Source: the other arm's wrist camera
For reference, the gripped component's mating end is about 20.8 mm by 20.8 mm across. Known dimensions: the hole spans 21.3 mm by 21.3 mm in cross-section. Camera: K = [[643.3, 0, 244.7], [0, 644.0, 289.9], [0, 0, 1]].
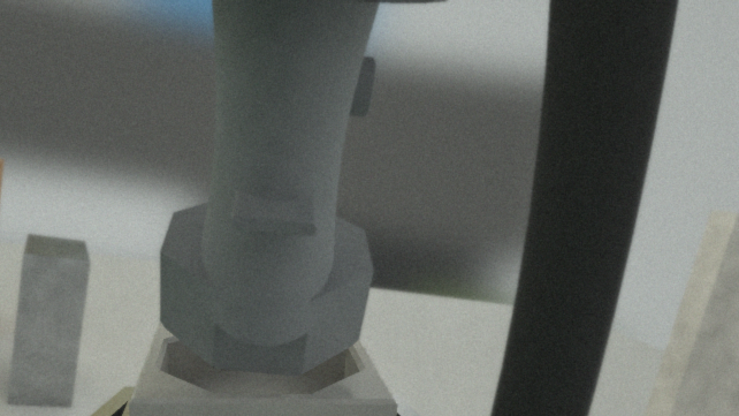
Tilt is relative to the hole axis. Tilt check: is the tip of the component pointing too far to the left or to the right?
left
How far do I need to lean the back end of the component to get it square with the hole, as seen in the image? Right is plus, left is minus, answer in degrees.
-4°
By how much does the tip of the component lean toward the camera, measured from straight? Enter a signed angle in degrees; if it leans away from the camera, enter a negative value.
-18°
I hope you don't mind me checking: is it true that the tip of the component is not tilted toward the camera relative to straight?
Yes
